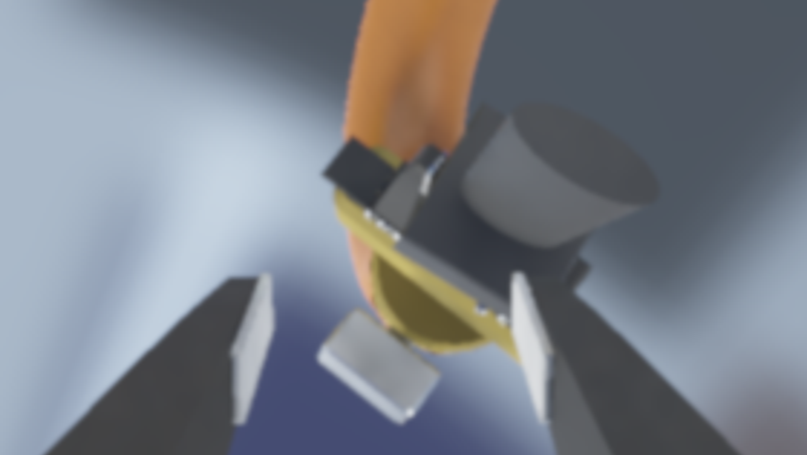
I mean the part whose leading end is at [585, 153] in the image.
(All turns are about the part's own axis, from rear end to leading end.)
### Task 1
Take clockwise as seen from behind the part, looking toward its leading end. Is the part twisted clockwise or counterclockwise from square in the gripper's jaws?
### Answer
Clockwise
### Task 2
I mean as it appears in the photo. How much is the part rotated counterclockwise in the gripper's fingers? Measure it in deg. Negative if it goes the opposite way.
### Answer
6
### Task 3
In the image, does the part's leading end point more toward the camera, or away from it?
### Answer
Toward
